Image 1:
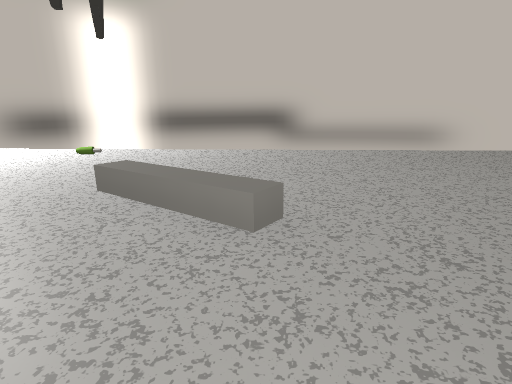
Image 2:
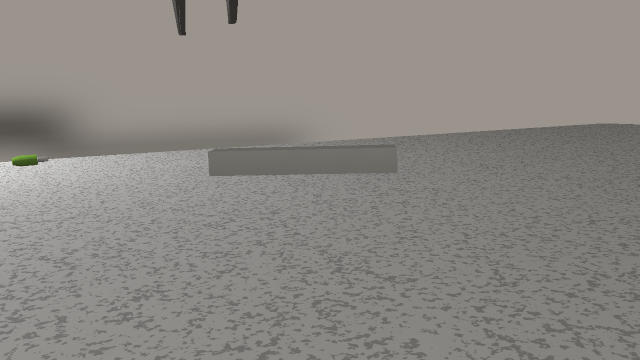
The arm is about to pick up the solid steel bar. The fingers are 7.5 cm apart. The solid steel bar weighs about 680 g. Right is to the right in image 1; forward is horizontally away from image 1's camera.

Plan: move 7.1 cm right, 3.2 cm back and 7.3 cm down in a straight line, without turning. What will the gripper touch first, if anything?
Nothing
